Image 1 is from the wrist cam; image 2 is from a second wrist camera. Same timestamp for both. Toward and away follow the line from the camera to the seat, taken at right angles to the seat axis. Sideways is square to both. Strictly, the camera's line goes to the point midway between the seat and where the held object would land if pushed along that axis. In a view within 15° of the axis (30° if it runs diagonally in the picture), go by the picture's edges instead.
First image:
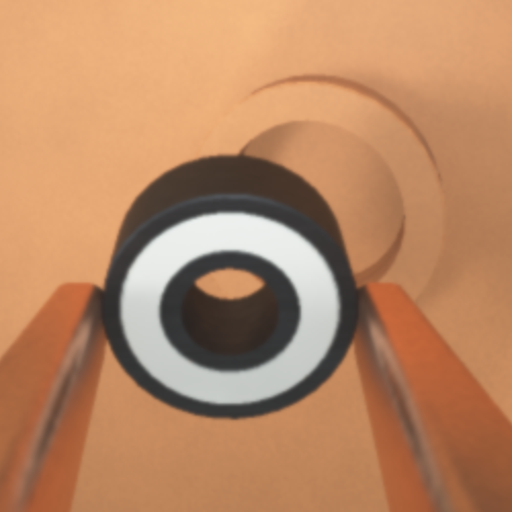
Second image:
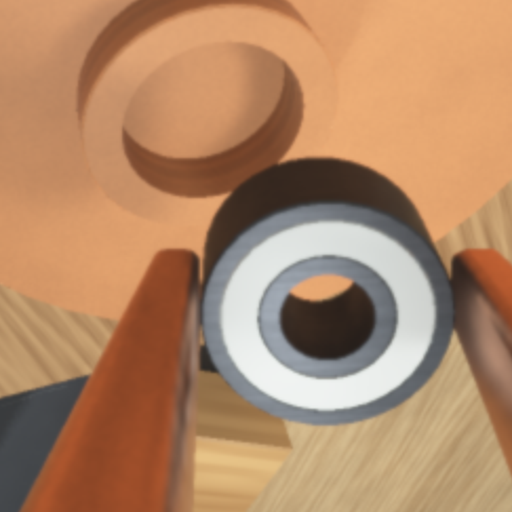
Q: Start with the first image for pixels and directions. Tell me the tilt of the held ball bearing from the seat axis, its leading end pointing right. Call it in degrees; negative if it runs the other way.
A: -18
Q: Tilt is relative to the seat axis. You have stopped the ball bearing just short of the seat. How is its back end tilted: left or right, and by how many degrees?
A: Right, 18°
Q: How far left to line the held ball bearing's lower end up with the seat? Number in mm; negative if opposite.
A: -6.7
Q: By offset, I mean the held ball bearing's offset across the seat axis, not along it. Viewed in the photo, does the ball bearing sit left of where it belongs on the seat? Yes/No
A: Yes
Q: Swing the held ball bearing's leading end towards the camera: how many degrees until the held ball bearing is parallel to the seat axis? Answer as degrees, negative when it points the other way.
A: -5
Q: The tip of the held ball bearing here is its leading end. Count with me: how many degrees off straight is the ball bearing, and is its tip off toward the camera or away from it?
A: 5 degrees, toward the camera.
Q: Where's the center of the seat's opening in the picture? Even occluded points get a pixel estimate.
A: [310, 211]
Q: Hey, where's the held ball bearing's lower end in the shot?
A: [229, 260]
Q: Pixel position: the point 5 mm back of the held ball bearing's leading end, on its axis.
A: [229, 285]
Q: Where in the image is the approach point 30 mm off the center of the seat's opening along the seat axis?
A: [276, 290]
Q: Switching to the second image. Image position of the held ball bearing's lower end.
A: [316, 261]
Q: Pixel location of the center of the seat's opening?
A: [215, 123]
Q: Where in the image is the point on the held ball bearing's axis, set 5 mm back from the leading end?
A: [321, 288]
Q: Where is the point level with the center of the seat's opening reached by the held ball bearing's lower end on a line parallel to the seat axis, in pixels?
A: [254, 126]
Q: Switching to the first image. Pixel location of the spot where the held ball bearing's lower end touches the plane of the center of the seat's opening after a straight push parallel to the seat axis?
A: [271, 196]
